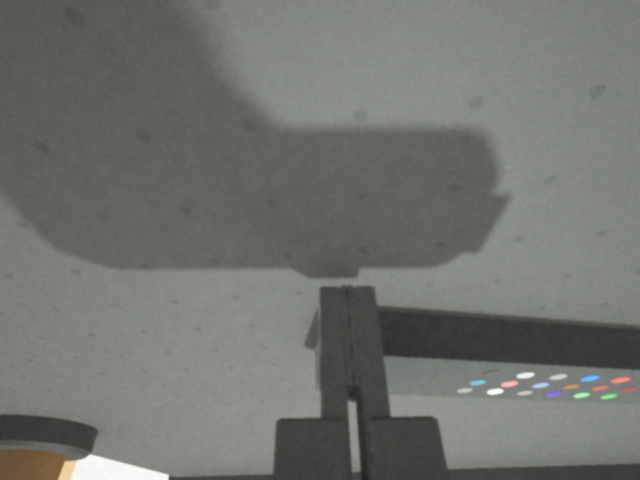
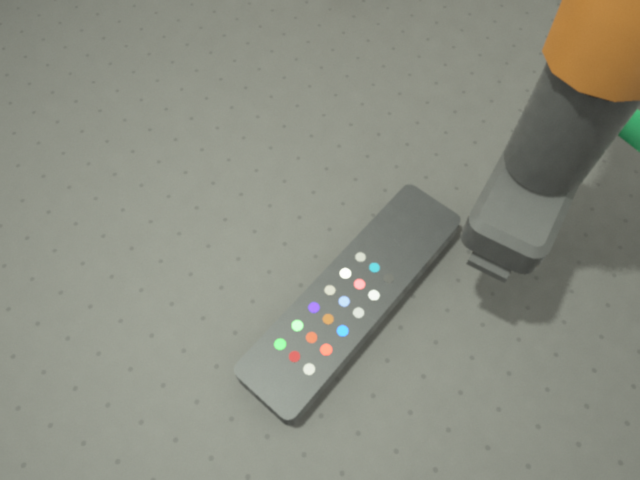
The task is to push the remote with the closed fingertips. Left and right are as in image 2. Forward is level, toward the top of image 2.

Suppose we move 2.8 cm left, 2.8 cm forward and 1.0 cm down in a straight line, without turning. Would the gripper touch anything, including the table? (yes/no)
yes
